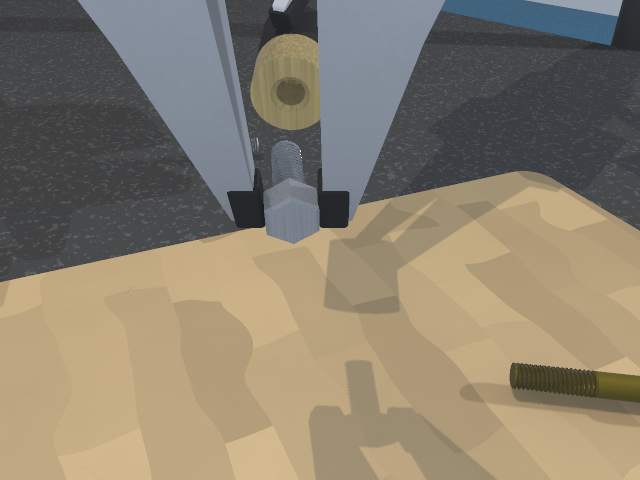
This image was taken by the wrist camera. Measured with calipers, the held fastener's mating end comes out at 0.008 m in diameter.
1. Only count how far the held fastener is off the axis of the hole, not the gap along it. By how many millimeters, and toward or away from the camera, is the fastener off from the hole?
2.5 mm away from the camera.

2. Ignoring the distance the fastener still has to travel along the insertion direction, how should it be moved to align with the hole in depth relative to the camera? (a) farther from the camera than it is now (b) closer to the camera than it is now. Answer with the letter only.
b

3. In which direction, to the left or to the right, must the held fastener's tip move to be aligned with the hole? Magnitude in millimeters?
0.4 mm left

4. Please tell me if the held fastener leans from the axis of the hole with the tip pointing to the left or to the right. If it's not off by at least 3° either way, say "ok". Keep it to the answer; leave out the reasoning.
Left
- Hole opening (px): (290, 95)
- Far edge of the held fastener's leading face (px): (284, 164)
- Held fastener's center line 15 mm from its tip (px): (289, 186)
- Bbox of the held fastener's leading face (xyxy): [271, 140, 300, 164]
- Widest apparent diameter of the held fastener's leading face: 29 px
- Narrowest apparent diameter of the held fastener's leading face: 24 px
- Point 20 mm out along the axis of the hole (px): (286, 131)
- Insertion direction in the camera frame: [0.02, -0.68, 0.73]
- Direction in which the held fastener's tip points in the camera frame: [-0.10, -0.67, 0.73]
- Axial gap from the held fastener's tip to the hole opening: 26.3 mm
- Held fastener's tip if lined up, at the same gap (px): (285, 144)
